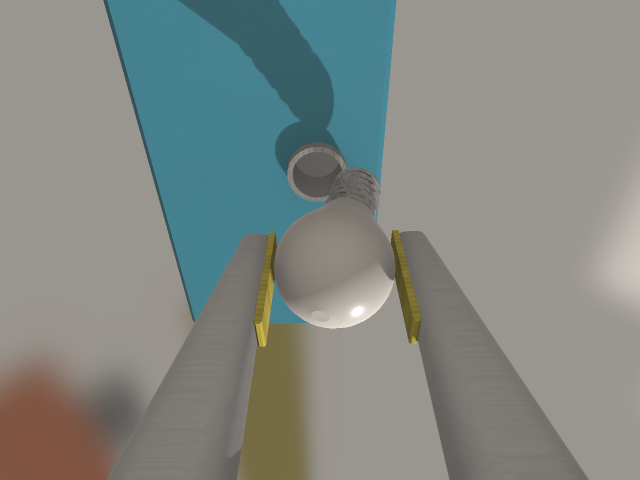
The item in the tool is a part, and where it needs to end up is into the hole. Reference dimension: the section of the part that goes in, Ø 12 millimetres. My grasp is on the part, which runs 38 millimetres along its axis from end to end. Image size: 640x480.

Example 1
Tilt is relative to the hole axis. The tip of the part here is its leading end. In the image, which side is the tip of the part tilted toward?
Right
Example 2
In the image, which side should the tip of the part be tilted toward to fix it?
Left
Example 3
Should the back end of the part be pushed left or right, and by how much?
Right, 15.6°
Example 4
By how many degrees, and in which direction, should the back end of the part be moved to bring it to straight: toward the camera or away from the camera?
9.1°, toward the camera
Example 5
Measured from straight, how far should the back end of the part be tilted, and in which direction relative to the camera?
9.1°, toward the camera
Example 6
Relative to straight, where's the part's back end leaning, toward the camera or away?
It's leaning away from the camera.
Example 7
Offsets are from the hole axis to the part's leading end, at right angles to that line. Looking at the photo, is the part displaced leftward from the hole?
No
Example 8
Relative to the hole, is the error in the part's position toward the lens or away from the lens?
Away from the lens
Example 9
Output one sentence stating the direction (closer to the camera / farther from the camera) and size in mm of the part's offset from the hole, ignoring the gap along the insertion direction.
The part is 1.1 mm farther from the camera.
